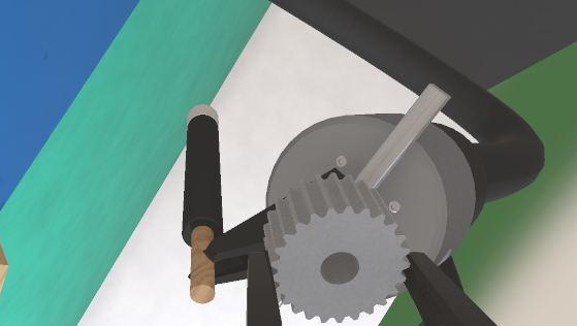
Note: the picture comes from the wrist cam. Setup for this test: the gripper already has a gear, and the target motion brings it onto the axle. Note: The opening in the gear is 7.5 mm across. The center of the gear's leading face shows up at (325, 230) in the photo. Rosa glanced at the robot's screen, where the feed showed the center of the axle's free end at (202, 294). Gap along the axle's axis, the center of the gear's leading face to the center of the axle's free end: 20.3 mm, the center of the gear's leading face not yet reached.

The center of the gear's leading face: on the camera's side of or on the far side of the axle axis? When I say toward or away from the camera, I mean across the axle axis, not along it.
camera's side
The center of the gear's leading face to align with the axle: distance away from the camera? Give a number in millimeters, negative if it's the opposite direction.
32.3
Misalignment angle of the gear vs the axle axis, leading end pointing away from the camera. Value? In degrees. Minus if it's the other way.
5.9
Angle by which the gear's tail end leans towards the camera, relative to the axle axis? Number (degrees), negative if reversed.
5.9
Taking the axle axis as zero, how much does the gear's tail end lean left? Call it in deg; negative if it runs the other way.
-0.9
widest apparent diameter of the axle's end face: 25 px
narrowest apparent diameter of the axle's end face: 19 px
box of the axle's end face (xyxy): [189, 284, 214, 303]
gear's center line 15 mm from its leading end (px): (339, 267)
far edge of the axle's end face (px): (204, 303)
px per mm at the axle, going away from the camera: 2.7
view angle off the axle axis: 41.4 degrees
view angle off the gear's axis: 31.3 degrees
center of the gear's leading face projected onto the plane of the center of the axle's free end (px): (311, 182)
